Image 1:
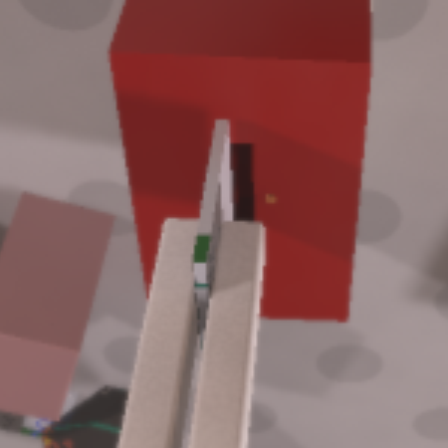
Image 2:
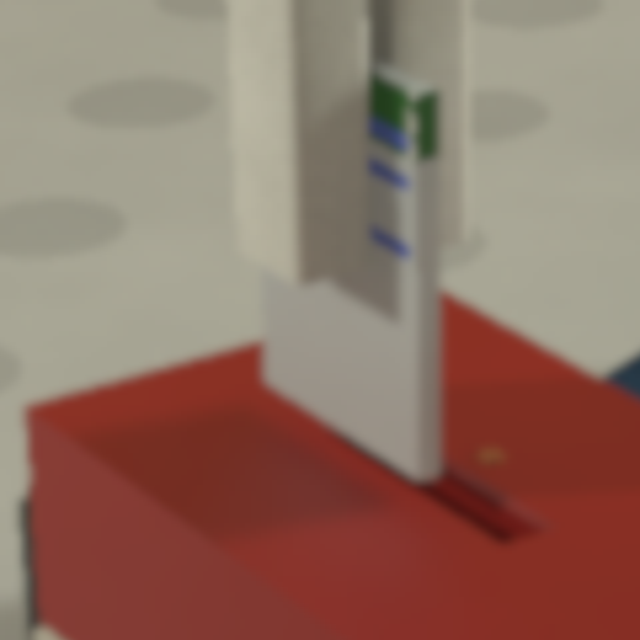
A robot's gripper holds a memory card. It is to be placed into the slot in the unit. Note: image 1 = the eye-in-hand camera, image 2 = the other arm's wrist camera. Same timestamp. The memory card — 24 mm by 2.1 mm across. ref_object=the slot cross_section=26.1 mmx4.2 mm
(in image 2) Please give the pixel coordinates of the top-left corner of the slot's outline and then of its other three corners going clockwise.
(328, 427), (370, 415), (548, 526), (504, 540)
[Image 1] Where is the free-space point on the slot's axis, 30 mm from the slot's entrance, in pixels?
(225, 327)
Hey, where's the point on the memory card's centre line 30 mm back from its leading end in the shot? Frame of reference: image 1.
(205, 302)
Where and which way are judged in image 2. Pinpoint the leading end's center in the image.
(350, 429)
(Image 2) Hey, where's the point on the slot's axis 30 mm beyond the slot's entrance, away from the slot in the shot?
(432, 118)
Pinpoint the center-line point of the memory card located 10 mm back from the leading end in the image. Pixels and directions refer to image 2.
(348, 315)
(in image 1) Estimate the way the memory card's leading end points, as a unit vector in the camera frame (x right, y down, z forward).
[0.03, -0.69, 0.72]
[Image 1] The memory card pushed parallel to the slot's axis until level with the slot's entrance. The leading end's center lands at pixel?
(225, 163)
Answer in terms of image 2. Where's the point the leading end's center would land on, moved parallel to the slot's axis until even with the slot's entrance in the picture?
(350, 447)
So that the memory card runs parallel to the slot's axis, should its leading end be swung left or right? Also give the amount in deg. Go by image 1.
0 degrees
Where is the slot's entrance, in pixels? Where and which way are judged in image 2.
(434, 475)
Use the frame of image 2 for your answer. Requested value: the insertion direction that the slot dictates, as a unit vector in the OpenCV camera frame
[0.06, 0.84, 0.54]
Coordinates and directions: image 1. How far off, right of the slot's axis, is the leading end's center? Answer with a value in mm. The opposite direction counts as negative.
-3.8
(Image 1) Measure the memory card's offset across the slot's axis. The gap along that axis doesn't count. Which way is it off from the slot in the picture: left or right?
Left
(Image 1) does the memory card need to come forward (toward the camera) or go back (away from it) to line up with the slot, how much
back, 8.1 mm
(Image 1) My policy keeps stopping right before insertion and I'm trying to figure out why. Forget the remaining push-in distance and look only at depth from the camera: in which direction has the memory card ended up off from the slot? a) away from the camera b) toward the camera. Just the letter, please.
b
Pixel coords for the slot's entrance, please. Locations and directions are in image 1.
(242, 197)
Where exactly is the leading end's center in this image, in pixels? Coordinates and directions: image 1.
(224, 169)
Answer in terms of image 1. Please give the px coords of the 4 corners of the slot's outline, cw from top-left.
(228, 144), (252, 145), (254, 244), (233, 243)
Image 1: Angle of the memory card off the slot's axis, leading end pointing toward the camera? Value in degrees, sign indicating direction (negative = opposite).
0
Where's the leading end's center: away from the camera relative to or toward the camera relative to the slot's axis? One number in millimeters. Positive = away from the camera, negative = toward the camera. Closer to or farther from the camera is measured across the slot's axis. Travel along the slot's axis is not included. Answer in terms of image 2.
5.8
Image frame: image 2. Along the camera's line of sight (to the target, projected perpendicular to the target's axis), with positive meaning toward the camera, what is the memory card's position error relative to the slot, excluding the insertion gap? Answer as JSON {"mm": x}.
{"mm": -5.8}
